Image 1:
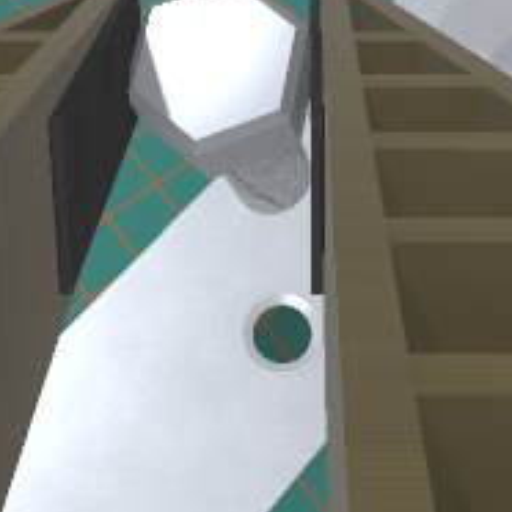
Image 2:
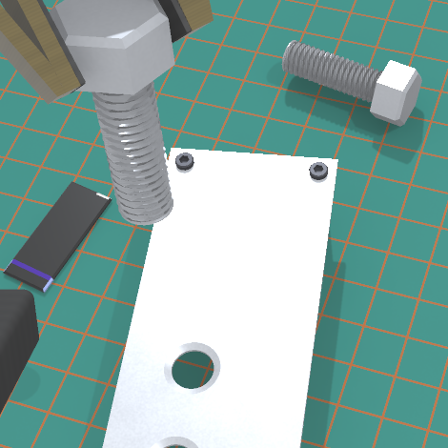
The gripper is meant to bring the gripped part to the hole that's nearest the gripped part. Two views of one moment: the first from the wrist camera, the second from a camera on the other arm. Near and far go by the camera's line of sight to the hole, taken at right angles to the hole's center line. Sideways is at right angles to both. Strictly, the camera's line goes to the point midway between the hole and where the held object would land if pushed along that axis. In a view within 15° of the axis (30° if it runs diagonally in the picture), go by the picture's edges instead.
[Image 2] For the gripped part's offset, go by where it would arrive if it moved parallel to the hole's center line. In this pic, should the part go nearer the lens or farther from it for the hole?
Nearer
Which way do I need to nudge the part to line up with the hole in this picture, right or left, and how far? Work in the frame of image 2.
Left, 2.5 mm
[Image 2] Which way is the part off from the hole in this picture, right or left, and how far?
Right, 2.5 mm
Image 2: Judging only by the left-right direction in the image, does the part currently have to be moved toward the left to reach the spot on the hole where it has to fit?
Yes
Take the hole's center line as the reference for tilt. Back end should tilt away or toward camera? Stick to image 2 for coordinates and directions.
toward
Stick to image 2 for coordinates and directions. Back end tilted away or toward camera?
away
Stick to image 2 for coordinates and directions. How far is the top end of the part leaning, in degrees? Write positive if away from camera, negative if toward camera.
+10°
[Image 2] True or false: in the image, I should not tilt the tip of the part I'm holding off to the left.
True
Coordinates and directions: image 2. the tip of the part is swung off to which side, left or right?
left
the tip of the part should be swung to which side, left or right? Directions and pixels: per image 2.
right
